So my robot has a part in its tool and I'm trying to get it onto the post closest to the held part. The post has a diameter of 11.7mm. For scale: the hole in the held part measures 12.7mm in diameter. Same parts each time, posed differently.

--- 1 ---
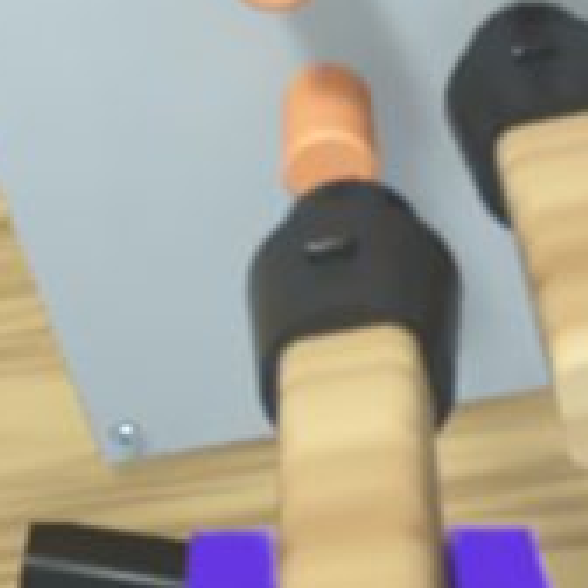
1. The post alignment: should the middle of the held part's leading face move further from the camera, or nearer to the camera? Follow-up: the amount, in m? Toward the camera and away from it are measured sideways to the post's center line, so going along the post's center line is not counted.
0.0024 m nearer
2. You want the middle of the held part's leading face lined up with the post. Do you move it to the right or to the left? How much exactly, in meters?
0.0023 m left
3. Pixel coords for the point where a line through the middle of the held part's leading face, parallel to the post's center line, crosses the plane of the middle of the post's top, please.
(349, 190)
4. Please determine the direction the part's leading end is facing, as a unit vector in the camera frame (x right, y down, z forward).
[0.07, -0.41, 0.91]
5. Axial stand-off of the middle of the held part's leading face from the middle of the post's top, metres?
0.0102 m

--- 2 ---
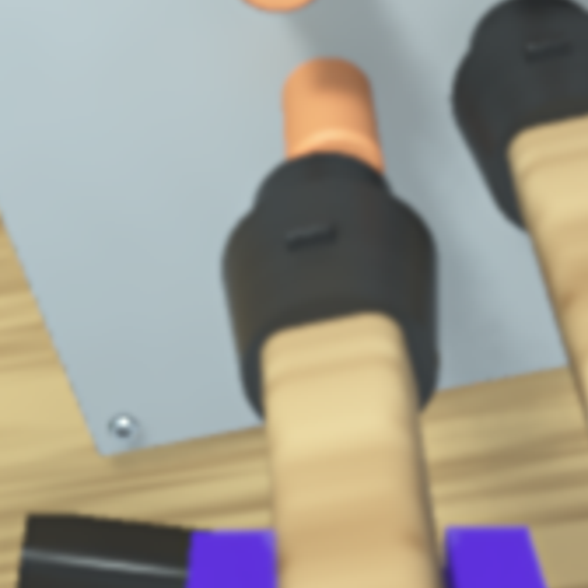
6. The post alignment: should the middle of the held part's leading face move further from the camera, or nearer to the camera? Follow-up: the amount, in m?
0.0004 m further
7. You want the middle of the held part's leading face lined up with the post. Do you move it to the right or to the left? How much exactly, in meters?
0.0018 m right
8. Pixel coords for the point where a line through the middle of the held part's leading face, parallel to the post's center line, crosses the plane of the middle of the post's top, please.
(320, 173)
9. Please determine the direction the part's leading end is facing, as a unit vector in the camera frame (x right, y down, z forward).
[0.01, -0.48, 0.88]
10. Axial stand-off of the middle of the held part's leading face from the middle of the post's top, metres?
0.0070 m

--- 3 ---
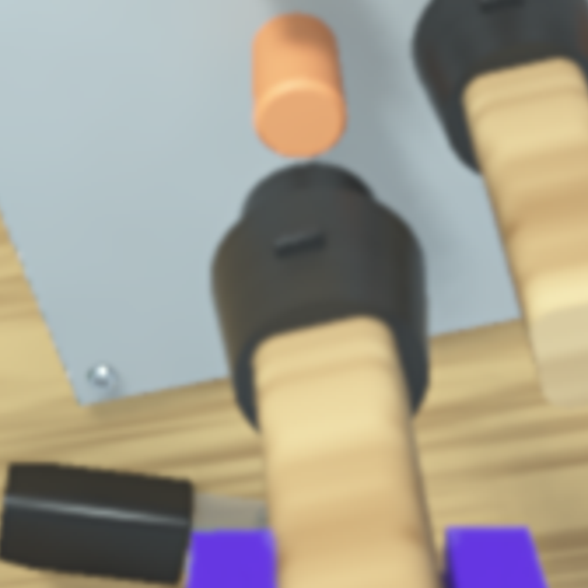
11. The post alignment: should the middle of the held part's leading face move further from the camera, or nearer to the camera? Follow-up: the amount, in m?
0.0029 m nearer
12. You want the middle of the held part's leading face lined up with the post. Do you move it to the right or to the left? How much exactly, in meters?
0.0001 m left
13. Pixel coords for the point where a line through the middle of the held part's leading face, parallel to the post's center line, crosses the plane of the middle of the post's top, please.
(303, 142)
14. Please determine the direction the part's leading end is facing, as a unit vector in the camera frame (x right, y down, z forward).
[-0.02, -0.45, 0.89]
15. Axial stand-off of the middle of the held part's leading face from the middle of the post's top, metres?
0.0164 m

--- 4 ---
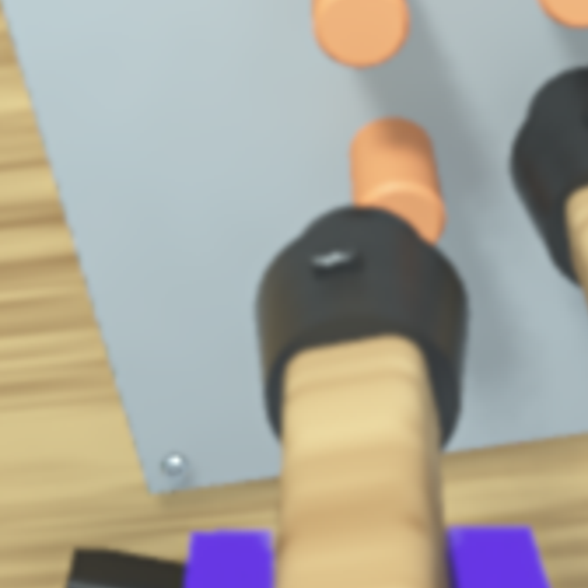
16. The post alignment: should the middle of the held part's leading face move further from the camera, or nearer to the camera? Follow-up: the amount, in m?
0.0049 m further
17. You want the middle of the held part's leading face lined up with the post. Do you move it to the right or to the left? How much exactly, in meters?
0.0053 m right
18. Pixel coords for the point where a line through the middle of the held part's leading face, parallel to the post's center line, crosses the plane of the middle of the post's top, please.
(355, 195)
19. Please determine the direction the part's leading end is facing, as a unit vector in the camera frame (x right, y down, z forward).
[0.09, -0.33, 0.94]
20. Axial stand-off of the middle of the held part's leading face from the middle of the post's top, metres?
0.0159 m

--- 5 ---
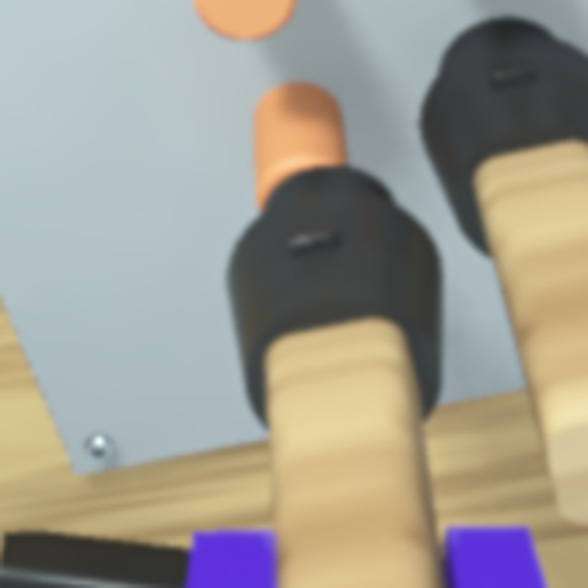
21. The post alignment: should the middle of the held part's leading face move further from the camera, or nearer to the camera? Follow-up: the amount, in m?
0.0011 m further
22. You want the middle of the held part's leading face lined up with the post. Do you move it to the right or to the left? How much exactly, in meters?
0.0027 m left
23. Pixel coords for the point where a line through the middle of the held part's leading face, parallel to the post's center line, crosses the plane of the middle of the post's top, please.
(326, 191)
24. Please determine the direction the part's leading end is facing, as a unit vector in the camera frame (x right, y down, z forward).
[0.02, -0.44, 0.90]
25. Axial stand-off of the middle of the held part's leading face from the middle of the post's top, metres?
0.0063 m

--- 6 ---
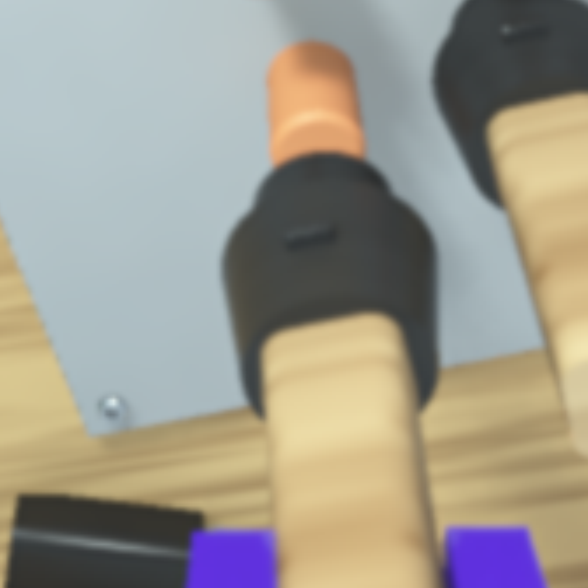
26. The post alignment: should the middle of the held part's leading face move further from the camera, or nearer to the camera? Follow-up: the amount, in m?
0.0000 m
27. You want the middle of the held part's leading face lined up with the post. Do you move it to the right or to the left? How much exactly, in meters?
0.0000 m
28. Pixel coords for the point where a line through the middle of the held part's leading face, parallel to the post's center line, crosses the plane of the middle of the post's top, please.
(318, 155)
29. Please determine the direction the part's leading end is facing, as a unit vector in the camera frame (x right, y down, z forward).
[0.01, -0.48, 0.88]
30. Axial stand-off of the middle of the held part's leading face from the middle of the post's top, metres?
0.0109 m

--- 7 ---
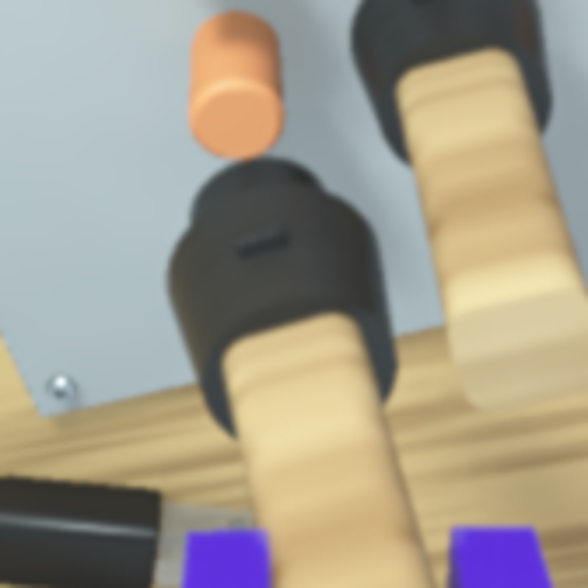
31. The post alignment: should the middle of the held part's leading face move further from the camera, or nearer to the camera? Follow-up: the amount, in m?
0.0043 m nearer
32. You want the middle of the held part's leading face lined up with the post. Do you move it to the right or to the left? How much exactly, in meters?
0.0024 m left
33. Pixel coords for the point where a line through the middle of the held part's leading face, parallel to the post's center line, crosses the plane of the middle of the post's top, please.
(257, 152)
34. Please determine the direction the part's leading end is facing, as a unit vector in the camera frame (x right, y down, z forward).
[-0.12, -0.47, 0.88]
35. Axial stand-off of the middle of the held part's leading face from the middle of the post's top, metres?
0.0129 m

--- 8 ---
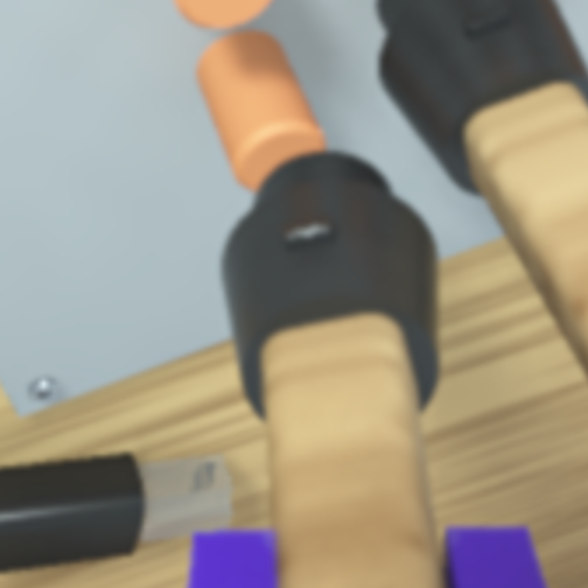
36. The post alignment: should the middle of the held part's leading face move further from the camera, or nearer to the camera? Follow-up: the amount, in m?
0.0011 m nearer
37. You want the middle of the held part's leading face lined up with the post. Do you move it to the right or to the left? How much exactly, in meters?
0.0024 m left
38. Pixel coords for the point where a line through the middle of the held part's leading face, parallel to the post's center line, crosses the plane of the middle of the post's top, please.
(302, 160)
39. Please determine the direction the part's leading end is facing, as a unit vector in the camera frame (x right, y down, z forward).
[0.01, -0.48, 0.88]
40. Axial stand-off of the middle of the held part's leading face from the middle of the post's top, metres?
0.0080 m
